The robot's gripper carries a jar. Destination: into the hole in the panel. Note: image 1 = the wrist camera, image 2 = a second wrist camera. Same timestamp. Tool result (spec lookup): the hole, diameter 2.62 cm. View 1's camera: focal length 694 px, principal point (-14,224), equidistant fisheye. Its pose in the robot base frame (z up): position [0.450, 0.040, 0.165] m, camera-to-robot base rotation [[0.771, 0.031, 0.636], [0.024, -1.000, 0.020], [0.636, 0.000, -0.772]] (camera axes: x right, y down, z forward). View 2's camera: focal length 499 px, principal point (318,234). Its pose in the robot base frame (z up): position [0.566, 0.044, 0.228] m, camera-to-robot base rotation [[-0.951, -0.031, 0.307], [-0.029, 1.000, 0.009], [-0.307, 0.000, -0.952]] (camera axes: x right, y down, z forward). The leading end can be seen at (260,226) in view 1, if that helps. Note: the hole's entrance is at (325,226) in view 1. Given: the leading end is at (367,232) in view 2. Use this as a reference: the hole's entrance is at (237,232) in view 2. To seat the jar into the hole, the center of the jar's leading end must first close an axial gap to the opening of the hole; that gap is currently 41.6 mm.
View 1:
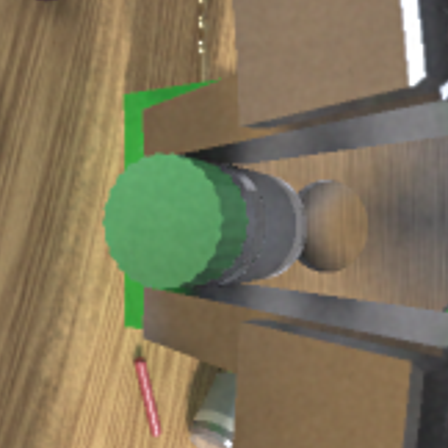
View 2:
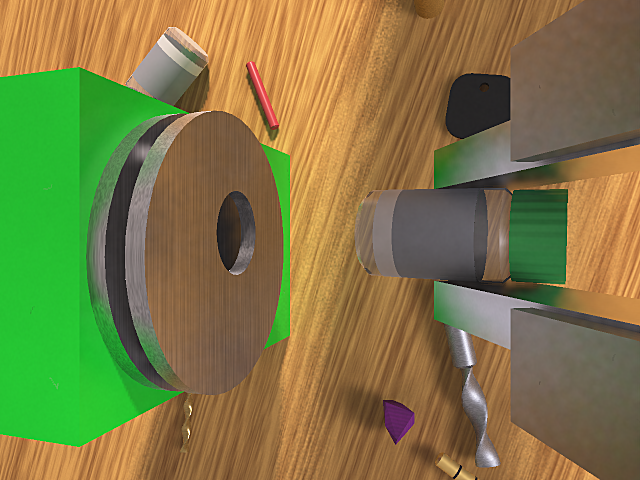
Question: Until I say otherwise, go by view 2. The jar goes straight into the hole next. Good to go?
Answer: No. Swing the jar's tail end 8 degrees farther from the camera, pivoting on its leading end. Then guide it straight in.
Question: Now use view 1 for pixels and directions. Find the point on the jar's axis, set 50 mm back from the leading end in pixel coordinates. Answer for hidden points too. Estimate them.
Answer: (162,221)
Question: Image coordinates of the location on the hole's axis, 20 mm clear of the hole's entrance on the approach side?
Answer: (296,226)
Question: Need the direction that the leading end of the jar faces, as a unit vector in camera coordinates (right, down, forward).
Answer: [0.67, 0.02, 0.74]
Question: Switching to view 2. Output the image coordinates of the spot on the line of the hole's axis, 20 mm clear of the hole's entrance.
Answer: (297,232)
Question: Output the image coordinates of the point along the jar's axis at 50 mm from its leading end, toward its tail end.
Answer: (562,236)
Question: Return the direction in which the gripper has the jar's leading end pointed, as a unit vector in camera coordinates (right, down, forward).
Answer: [-0.90, -0.02, 0.44]
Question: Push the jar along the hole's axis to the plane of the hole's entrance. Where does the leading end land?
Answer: (236,232)
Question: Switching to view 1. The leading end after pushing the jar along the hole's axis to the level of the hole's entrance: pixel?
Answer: (327,226)
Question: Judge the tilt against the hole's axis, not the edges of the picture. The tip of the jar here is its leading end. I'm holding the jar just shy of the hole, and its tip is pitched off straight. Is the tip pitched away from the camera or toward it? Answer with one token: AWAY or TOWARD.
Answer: AWAY
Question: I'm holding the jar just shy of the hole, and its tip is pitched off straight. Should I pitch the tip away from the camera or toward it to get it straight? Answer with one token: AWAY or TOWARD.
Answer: TOWARD
